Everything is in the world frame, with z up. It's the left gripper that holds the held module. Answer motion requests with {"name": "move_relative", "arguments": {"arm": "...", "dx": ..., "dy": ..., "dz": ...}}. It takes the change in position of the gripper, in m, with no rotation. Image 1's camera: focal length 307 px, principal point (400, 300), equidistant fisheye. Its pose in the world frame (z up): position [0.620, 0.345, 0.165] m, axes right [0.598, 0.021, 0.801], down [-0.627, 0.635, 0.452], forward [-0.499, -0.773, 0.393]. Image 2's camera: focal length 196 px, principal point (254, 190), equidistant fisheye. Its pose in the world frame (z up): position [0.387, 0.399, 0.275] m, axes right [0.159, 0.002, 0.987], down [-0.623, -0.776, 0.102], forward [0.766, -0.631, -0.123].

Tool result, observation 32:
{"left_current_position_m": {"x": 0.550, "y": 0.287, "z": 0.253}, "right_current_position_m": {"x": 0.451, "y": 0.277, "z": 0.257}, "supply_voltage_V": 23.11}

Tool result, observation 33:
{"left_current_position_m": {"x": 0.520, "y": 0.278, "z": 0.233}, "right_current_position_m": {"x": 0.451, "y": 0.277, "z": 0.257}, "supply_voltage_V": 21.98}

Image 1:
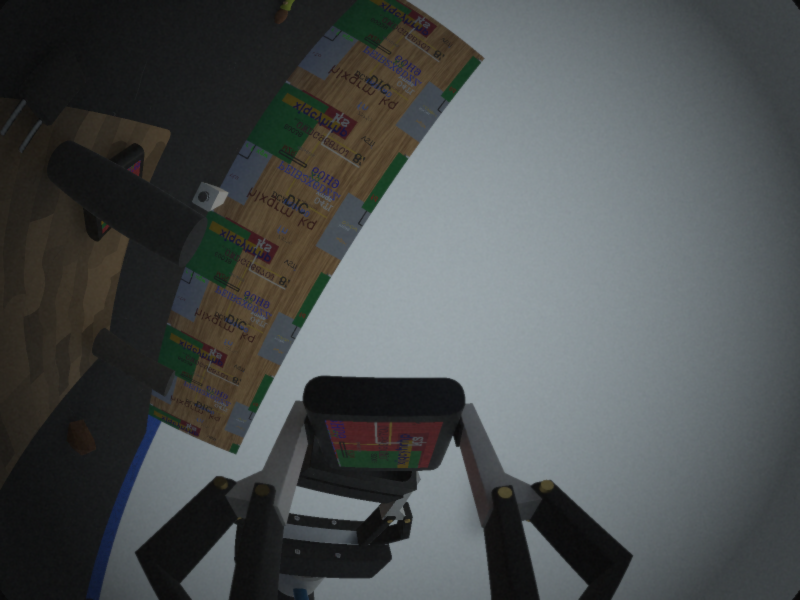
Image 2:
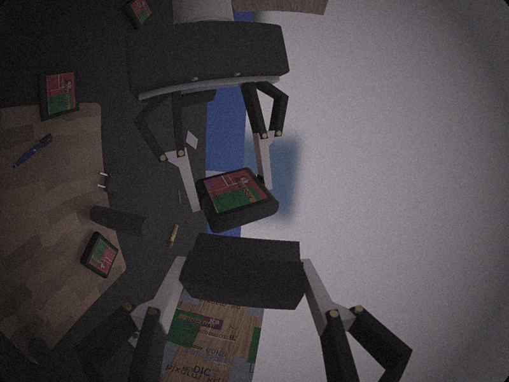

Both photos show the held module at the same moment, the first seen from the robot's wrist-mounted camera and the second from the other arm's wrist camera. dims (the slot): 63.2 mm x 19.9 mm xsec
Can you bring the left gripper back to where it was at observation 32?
{"name": "move_relative", "arguments": {"arm": "left", "dx": 0.030, "dy": 0.009, "dz": 0.020}}

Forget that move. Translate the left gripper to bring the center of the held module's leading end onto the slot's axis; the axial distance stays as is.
{"name": "move_relative", "arguments": {"arm": "left", "dx": 0.000, "dy": -0.007, "dz": 0.005}}

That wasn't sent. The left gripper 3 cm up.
{"name": "move_relative", "arguments": {"arm": "left", "dx": 0.000, "dy": 0.000, "dz": 0.030}}
